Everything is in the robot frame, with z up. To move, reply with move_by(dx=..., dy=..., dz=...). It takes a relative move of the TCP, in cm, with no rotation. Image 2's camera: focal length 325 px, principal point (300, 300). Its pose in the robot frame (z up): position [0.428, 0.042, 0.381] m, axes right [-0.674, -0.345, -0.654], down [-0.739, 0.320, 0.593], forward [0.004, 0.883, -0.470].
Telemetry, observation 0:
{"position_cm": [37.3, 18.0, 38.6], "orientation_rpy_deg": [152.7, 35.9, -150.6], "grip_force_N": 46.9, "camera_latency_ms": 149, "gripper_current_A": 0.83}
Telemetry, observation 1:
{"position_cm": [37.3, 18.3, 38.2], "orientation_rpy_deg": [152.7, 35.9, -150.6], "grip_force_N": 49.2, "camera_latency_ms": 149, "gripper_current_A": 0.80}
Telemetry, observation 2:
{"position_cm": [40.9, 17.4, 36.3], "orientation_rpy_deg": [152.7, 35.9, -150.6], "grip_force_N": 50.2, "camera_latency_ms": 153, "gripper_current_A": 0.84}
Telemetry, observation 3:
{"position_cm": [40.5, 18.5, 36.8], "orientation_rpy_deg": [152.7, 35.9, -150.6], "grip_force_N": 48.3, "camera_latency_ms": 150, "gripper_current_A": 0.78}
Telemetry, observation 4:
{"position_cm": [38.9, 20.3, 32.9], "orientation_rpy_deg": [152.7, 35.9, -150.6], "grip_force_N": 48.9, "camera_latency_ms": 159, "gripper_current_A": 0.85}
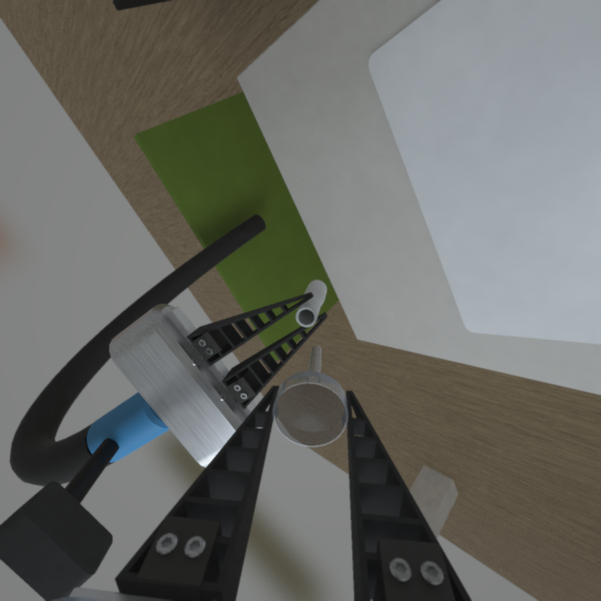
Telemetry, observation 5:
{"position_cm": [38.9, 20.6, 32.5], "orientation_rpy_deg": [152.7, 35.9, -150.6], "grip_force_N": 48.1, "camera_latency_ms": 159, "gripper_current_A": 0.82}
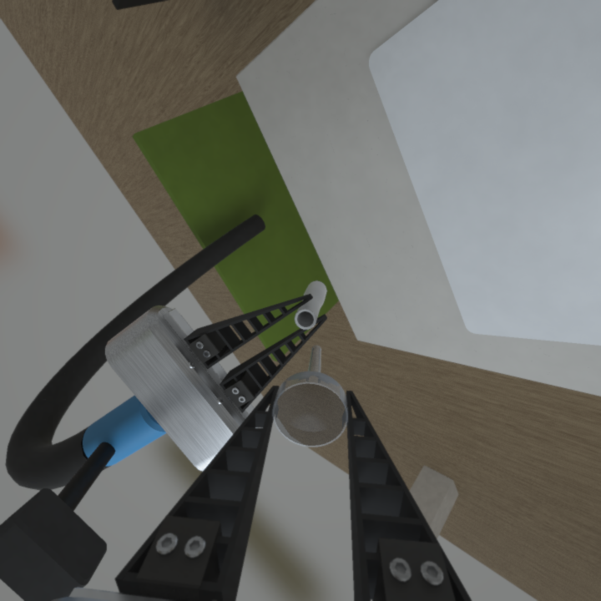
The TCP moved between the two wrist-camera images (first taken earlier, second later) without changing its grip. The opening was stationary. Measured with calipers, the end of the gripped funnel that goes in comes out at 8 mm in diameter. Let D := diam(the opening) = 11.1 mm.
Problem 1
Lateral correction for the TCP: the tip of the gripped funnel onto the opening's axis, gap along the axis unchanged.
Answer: move_by(dx=2.0, dy=-0.8, dz=-0.5)
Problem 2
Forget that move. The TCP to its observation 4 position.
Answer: move_by(dx=0.0, dy=-0.3, dz=0.4)
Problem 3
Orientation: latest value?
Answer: [152.7, 35.9, -150.6]
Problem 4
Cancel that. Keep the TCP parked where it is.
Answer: move_by(dx=0.0, dy=0.0, dz=0.0)
